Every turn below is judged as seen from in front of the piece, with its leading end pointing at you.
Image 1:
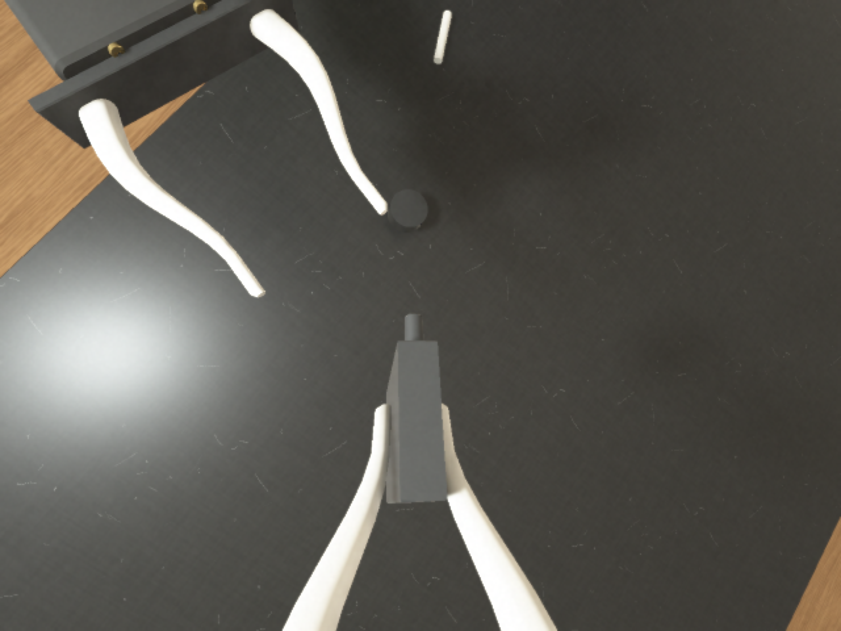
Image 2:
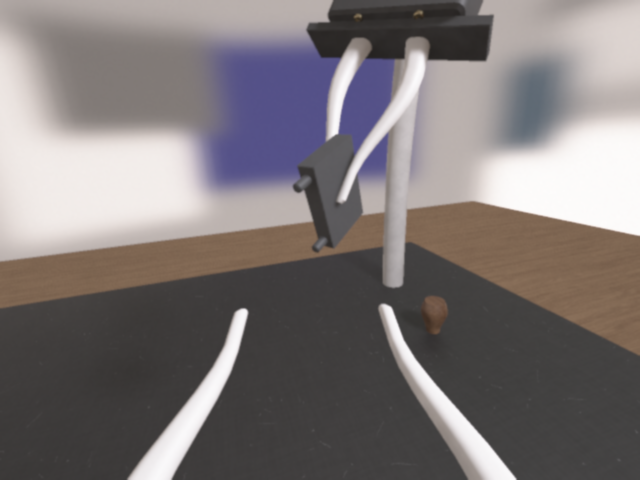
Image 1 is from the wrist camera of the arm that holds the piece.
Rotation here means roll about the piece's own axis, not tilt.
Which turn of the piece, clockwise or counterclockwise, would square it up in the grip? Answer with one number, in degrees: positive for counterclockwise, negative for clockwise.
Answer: -7

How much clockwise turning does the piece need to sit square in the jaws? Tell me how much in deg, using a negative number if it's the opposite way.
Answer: 7
